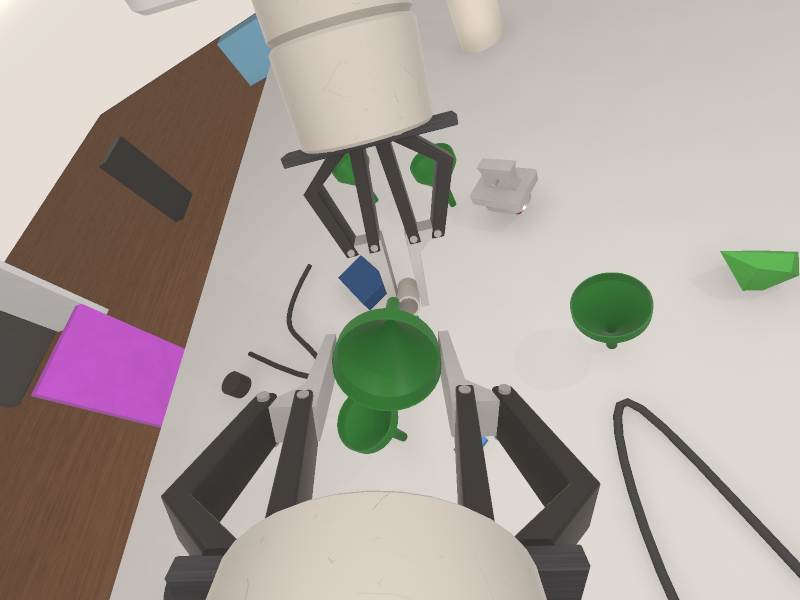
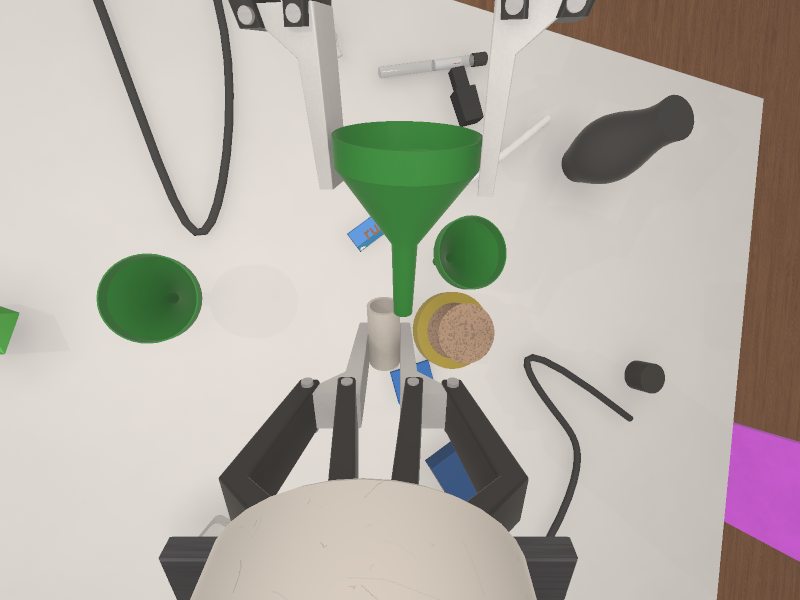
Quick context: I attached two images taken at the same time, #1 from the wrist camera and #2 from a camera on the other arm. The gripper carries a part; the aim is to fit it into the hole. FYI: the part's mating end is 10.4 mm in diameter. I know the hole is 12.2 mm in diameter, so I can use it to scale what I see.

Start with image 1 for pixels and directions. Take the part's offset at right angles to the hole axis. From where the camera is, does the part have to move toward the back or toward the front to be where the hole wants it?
back

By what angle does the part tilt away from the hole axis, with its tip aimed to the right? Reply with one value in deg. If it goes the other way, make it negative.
1

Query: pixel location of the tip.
(393, 302)

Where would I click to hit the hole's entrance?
(408, 306)

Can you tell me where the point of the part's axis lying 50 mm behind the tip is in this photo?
(389, 341)

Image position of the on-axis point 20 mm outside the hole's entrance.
(409, 321)

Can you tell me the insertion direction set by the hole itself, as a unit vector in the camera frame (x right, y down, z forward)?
[0.01, -0.41, 0.91]

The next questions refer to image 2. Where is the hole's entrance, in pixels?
(383, 305)

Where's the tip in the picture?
(402, 311)

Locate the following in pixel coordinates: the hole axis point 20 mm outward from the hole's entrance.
(382, 266)

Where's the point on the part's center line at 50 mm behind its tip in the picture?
(405, 201)

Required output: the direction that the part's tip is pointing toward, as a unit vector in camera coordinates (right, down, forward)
[-0.02, 0.83, 0.55]

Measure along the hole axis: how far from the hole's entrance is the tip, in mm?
0.2 mm

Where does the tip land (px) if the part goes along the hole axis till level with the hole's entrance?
(402, 312)

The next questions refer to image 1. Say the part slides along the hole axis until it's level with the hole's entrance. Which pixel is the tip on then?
(393, 302)

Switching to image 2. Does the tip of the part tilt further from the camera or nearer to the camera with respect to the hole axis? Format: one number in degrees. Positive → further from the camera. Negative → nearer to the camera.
1

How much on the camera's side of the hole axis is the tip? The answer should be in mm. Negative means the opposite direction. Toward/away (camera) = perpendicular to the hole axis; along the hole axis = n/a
5.3

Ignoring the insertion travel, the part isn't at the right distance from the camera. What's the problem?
It's too close to the camera.
